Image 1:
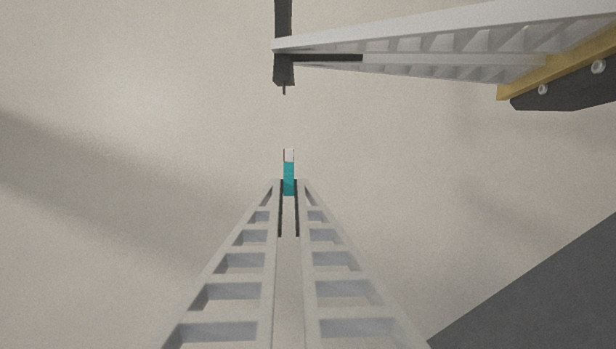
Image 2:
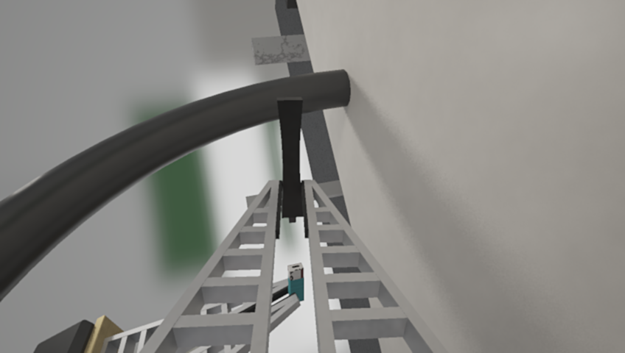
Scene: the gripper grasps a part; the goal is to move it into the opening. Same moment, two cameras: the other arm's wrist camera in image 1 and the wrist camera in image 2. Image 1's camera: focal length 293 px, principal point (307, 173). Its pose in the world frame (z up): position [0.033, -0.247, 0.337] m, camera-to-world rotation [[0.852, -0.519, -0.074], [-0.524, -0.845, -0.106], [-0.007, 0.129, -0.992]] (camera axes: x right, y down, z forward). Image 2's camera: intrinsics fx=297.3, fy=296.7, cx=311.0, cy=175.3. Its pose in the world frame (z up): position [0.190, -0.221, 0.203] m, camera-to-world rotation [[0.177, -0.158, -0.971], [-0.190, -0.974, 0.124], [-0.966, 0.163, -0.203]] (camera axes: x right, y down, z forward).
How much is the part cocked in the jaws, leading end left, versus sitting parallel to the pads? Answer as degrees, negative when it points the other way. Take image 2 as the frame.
-0.7

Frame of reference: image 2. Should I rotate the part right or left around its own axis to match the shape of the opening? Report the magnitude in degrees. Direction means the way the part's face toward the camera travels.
Hard to tell from this view: somewhere between 8.0 degrees left and 25.0 degrees right. I'd look again from closer, or from another side.

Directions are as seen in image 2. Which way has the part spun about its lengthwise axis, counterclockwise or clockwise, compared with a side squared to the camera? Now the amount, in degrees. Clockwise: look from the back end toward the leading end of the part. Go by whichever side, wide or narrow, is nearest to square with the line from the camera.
Can't tell exactly from this view: somewhere between 38.0 degrees clockwise and 12.0 degrees counterclockwise. I'd look again from closer, or from another side.

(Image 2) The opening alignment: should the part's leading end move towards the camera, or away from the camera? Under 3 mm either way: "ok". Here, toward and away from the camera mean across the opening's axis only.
ok

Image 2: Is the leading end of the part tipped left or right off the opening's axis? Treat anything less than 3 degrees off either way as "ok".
ok

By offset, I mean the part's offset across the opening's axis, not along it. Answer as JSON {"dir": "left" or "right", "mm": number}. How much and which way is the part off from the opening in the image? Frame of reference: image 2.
{"dir": "left", "mm": 1.2}

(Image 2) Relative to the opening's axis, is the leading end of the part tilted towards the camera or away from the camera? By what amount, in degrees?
0.6 degrees towards

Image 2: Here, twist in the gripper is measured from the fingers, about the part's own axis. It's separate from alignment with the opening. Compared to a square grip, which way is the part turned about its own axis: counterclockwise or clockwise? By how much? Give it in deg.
Can't tell exactly from this view: probably between 20.0 degrees clockwise and 14.0 degrees counterclockwise. I'd look again from closer, or from another side.
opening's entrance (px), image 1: (288, 148)
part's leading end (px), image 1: (284, 94)
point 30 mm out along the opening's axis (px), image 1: (288, 89)
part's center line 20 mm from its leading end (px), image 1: (283, 54)
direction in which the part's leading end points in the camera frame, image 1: [0.01, 1.00, 0.05]
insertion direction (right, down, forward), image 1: [0.00, 1.00, 0.05]
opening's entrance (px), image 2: (295, 266)
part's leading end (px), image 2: (292, 222)
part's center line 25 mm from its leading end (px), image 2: (291, 178)
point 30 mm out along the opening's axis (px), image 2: (294, 219)
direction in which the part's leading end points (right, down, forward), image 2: [0.00, 0.92, 0.38]
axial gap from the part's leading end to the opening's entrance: 0.0272 m
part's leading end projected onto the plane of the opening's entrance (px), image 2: (293, 264)
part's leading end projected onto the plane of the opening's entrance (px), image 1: (284, 148)

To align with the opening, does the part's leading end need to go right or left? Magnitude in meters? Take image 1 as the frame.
0.0023 m right

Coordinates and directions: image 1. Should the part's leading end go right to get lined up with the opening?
yes
